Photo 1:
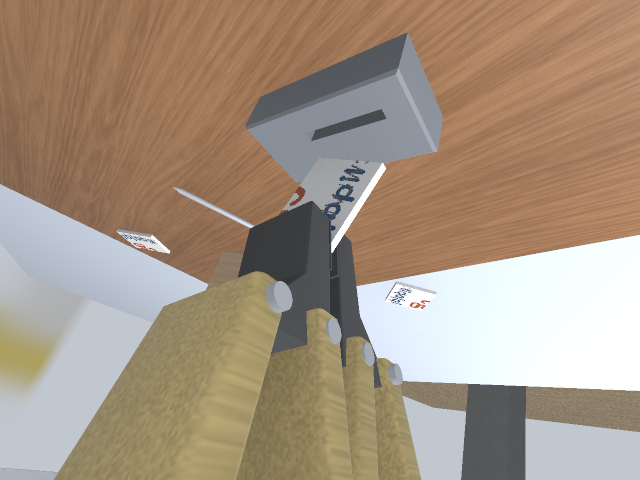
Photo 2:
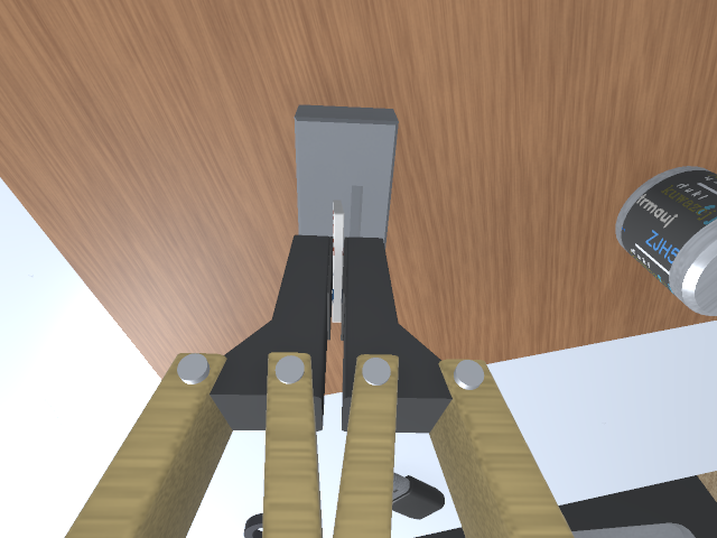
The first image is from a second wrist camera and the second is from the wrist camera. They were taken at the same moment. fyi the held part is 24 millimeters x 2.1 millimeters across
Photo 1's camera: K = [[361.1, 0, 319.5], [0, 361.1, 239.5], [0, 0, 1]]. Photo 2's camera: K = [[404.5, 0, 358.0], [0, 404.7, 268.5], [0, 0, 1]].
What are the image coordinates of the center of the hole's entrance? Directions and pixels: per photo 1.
[343, 126]
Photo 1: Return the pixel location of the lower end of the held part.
[350, 161]
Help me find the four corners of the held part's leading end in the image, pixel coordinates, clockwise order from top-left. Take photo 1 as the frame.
[319, 156], [383, 162], [386, 167], [323, 161]
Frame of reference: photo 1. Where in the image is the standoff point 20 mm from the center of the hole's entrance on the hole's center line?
[324, 182]
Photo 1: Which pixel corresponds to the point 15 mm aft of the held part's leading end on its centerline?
[321, 204]
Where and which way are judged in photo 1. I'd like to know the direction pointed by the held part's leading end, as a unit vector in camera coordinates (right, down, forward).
[0.53, -0.81, 0.24]
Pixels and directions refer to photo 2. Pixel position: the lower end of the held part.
[336, 242]
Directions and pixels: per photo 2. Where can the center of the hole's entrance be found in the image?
[355, 224]
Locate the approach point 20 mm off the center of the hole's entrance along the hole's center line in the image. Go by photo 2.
[357, 260]
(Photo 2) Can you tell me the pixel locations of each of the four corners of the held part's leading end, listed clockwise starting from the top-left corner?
[333, 200], [340, 200], [339, 281], [332, 281]
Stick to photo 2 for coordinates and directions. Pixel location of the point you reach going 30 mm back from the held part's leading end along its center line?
[337, 267]
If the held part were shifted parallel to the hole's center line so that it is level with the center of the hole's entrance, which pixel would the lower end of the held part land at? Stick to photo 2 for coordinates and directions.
[336, 227]
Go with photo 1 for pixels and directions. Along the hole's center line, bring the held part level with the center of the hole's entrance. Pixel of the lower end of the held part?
[357, 139]
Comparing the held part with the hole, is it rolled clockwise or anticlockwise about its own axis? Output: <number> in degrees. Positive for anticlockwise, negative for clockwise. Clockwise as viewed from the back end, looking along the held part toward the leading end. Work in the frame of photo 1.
0
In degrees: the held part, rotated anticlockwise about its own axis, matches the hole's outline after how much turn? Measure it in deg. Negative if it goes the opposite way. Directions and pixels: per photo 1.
0
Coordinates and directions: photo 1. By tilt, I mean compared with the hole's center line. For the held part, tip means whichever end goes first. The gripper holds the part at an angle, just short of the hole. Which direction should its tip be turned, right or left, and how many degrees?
Left, 15 degrees
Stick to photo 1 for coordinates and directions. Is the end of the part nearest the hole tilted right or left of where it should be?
right
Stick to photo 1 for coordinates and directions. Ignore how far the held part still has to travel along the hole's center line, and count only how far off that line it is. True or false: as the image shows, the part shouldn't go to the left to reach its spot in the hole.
False
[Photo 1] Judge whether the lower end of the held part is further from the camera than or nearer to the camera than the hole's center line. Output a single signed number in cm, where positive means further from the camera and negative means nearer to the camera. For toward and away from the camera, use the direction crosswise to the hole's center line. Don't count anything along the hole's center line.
0.3
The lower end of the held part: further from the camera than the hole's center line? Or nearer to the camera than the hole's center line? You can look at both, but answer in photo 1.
Further
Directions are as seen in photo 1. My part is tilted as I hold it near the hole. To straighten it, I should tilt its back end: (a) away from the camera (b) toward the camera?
b
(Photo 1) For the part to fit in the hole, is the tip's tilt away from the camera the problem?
No
